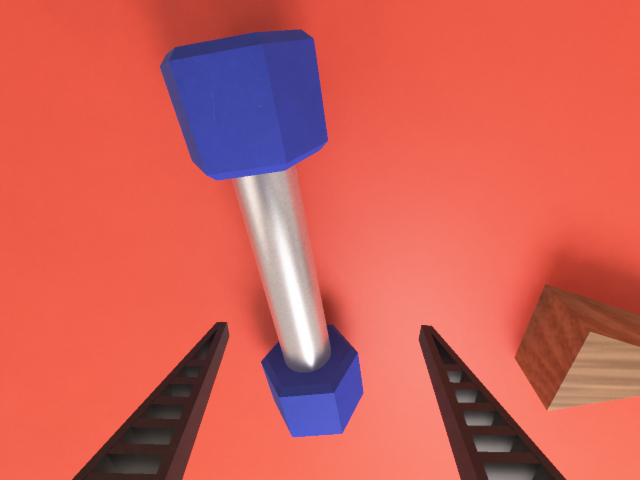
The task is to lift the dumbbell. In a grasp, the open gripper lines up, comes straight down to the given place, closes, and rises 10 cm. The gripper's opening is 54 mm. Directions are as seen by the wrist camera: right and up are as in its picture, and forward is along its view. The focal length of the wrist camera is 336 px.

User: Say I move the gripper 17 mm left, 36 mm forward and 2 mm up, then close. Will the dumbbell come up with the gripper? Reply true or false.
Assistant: false
